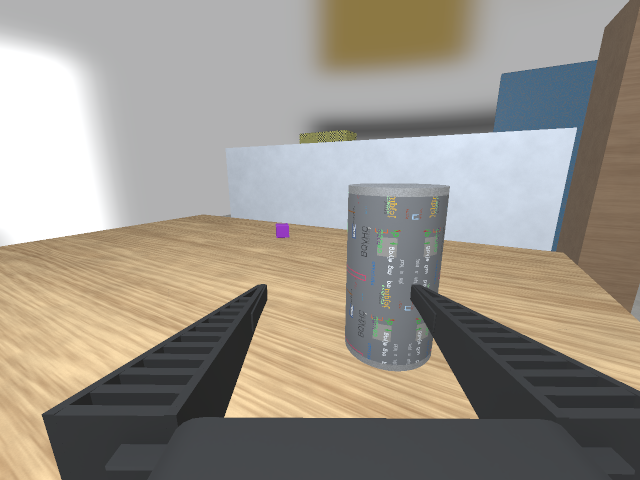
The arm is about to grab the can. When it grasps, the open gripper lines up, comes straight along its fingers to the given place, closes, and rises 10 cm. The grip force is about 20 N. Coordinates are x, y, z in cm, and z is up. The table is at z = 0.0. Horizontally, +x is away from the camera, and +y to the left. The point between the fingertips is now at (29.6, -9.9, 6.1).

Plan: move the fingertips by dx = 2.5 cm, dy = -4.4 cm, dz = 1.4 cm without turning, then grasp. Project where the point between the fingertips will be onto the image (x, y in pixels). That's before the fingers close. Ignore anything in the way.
(401, 256)

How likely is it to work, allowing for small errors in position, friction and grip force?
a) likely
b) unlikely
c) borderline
c

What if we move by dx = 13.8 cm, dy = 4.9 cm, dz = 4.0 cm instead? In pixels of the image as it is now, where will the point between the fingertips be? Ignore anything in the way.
(283, 200)

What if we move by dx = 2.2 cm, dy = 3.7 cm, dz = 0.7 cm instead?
(281, 268)
